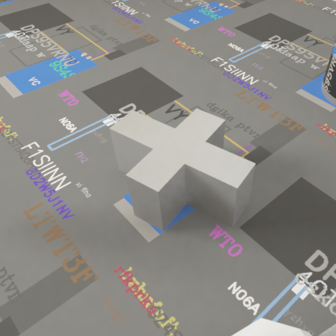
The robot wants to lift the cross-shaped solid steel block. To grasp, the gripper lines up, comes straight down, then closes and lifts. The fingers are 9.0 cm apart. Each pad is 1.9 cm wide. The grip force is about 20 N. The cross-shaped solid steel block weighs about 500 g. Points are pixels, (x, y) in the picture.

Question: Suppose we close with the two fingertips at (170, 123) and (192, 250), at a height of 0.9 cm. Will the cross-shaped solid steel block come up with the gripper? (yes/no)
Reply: yes
